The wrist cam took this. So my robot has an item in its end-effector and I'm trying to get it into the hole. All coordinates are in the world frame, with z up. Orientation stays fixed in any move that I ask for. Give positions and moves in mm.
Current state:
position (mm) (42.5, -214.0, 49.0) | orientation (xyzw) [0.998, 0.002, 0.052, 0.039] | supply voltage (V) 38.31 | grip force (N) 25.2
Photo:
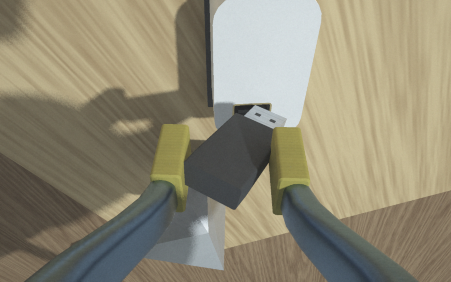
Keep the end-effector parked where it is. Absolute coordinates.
(42.5, -214.0, 49.0)
